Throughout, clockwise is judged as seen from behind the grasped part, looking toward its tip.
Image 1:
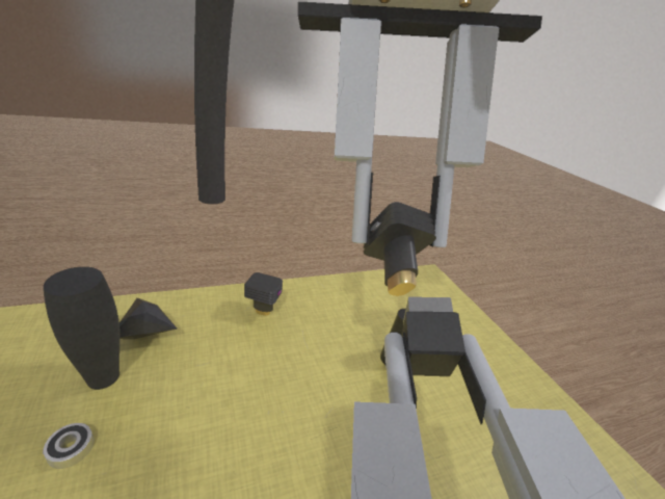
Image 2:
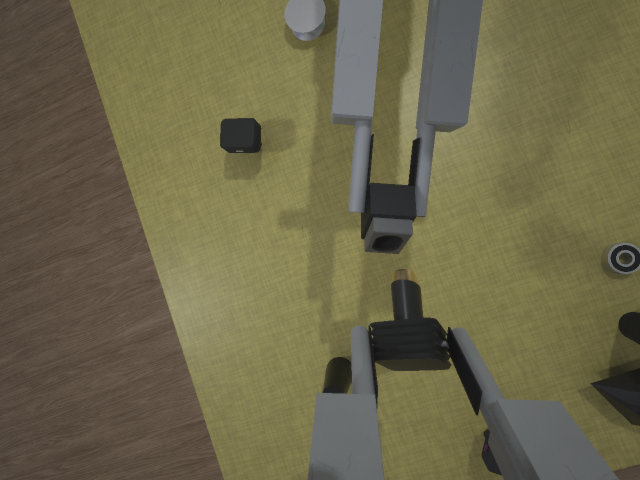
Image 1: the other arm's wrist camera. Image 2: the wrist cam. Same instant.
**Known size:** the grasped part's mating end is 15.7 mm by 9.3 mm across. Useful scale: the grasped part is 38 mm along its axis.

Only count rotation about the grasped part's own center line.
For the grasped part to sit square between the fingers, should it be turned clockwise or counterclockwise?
Clockwise

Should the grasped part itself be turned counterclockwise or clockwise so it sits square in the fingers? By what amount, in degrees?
24° clockwise

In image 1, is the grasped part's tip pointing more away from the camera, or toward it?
Toward
